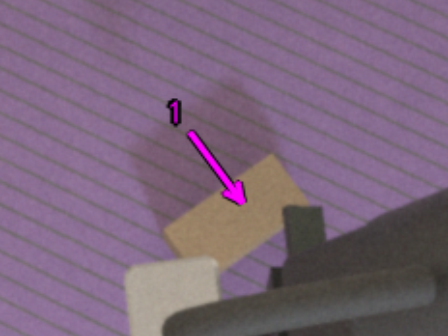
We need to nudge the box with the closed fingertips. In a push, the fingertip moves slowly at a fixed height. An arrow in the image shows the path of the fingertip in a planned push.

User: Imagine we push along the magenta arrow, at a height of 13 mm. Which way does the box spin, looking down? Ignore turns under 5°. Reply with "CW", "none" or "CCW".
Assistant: CW
